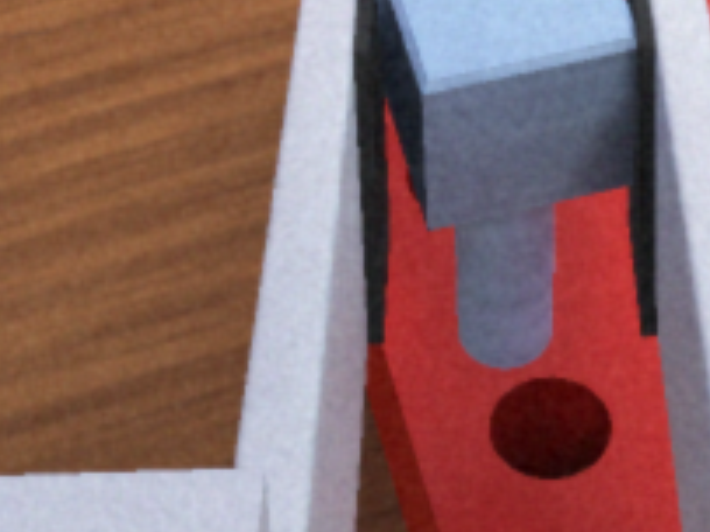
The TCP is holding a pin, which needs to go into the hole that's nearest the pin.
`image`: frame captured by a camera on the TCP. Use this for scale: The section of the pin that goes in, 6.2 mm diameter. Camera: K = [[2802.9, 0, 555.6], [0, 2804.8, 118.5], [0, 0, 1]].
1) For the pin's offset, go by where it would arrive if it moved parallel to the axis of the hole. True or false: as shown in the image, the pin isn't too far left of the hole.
False

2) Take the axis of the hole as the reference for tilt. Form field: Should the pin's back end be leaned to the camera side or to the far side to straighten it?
The back end should be leaned 2° to the far side.

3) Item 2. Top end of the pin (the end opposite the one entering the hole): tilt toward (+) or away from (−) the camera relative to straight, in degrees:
2°
